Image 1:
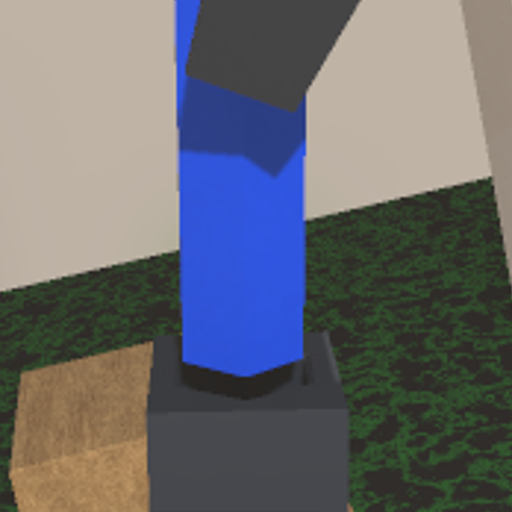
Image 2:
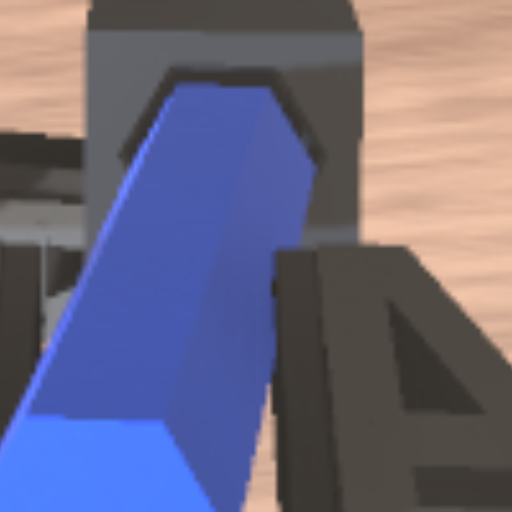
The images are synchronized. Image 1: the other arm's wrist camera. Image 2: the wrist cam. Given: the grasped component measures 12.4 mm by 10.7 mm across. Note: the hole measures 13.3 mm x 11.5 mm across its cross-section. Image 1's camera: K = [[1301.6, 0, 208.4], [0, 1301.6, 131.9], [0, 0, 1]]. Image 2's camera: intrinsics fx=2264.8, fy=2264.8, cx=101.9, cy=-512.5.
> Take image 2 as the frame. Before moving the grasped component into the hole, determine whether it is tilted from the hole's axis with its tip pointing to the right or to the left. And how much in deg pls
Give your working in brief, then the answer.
Tip at (223, 164)
30 mm back along its center line: (166, 334)
If it were straight, that would be at (238, 333)
The difference has a component of 72.3 px to the left
At about 18.38 px/mm, that's 72.3 / 18.38 = 3.9 mm
Its tail end leans asin(3.9 / 30) = 7° that way, so its tip points to the right
Final answer: 7 degrees right
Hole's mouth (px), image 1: (243, 369)
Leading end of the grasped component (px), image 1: (241, 343)
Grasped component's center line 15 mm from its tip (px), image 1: (240, 190)
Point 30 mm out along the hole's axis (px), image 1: (237, 43)
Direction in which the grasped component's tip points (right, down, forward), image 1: [0.01, 0.95, 0.32]
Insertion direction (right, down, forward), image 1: [0.02, 0.98, 0.19]
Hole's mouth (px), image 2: (223, 156)
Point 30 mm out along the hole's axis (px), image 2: (237, 319)
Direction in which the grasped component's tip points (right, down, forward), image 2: [0.16, -0.01, 0.99]
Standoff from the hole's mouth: 2.5 mm
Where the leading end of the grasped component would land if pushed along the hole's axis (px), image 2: (222, 153)
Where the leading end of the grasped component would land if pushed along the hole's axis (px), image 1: (241, 369)
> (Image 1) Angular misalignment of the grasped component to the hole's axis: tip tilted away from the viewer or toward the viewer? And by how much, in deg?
8 degrees away
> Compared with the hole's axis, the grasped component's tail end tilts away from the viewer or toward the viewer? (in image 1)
Toward
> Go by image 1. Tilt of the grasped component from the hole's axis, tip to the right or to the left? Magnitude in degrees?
1 degree left
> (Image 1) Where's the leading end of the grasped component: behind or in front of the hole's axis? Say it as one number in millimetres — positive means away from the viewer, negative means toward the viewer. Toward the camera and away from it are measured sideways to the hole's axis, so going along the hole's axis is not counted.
0.0
